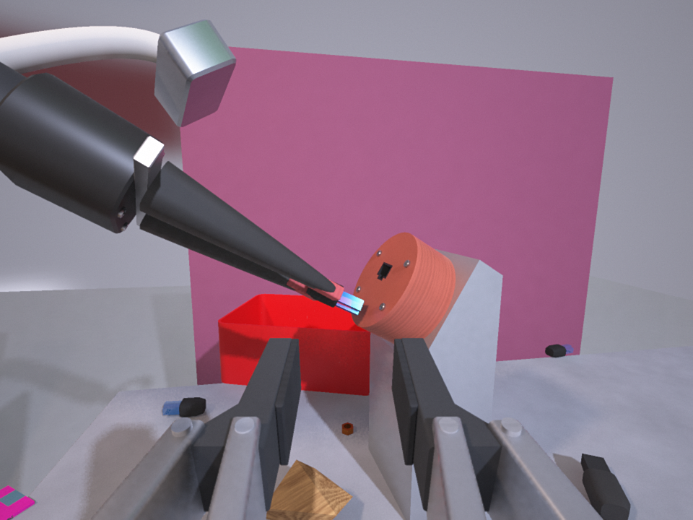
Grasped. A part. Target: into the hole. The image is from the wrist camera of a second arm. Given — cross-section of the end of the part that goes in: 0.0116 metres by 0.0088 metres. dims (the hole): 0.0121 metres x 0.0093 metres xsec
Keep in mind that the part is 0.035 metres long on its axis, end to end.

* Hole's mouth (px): (384, 270)
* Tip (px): (360, 307)
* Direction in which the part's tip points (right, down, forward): [0.91, 0.42, 0.04]
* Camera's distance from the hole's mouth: 22.5 cm
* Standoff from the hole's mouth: 3.0 mm
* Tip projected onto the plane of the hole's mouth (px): (364, 309)
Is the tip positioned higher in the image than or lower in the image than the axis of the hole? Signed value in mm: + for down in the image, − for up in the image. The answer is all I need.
27.7
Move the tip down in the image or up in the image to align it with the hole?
Up
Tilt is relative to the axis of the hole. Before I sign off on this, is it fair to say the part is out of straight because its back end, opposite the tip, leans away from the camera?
Yes
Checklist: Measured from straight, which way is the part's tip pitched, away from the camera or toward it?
The tip is pitched 17° toward the camera.
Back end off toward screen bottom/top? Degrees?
Toward screen bottom, 5°
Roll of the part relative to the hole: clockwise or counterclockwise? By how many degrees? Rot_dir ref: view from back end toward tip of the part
Counterclockwise, 20°
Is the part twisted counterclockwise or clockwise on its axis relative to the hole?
Counterclockwise
